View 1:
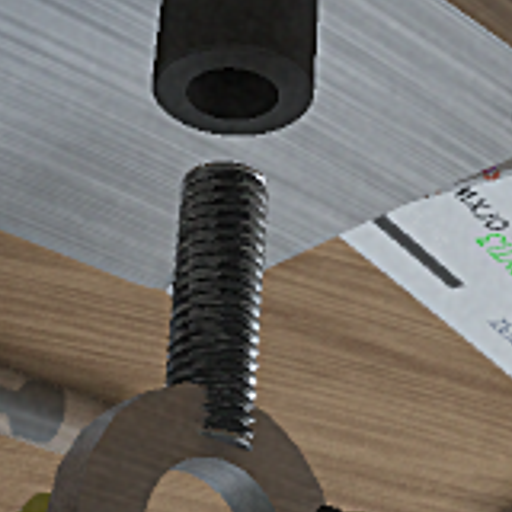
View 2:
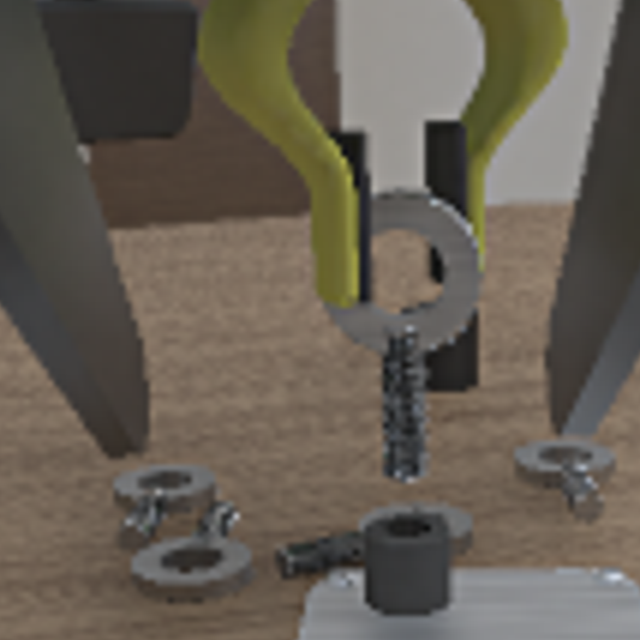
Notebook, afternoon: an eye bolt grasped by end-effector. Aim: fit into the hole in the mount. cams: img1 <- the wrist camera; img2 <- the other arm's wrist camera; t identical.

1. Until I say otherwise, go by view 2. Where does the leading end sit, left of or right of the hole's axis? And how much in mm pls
0.0 mm
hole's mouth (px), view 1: (232, 94)
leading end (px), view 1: (225, 182)
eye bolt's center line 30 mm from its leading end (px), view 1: (202, 495)
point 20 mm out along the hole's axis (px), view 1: (217, 281)
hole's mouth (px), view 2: (406, 528)
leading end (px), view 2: (405, 474)
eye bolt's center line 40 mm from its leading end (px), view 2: (399, 242)
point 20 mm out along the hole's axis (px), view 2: (404, 417)
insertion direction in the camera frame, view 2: [0.04, 0.94, 0.33]
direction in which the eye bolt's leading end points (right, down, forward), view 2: [0.04, 0.94, 0.33]
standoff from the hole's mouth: 9.8 mm
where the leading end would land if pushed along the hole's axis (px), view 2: (406, 528)
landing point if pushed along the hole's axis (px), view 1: (232, 94)
